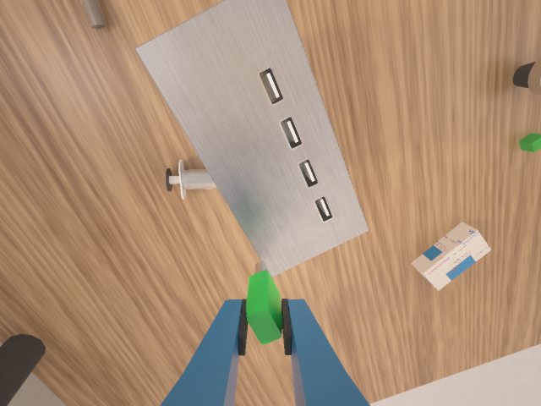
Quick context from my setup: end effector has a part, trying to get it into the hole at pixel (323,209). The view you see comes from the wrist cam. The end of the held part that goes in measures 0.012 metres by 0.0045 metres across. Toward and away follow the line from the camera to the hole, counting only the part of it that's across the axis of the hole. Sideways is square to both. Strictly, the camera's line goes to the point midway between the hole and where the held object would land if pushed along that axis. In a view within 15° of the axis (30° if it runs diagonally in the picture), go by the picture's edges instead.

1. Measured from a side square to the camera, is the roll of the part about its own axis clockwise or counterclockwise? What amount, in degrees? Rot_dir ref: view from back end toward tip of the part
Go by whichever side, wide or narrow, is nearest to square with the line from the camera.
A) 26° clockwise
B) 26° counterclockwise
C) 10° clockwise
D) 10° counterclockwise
B
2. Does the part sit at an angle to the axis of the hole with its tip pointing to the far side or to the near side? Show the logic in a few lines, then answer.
Tip at [264, 271]
30 mm back along its center line: [264, 312]
If it were straight, that would be at [273, 319]
The difference has a component of 9.3 px to the near side
At about 2.04 px/mm, that's 9.3 / 2.04 = 4.6 mm
Its back end leans asin(4.6 / 30) = 9° that way, so its tip points to the far side
Final answer: Far side
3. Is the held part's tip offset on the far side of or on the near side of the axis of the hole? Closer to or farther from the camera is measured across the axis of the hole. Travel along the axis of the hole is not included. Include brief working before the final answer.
Tip at [264, 271], hole at [323, 209]
Gap along the axis ≈ 8.2 mm
Pushed straight in, it lands at [262, 262]
Its miss has a component of 23.8 px to the far side
Scale that way ≈ 1.72 px/mm
Offset = 23.8 / 1.72 = 13.8 mm
Final answer: Far side
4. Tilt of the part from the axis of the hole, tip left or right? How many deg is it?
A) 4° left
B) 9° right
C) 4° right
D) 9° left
C
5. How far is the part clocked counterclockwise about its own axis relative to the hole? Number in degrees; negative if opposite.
-1
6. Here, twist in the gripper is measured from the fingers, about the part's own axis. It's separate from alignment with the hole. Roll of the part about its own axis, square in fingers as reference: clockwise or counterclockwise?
Counterclockwise
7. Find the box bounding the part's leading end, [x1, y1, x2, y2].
[254, 259, 274, 283]
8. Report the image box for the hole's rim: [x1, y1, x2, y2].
[314, 196, 332, 221]
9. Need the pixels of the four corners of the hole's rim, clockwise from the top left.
[314, 201], [324, 196], [332, 217], [323, 221]
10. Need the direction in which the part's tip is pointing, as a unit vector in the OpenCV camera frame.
[-0.02, -0.26, 0.97]
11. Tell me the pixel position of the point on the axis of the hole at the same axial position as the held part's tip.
[329, 216]
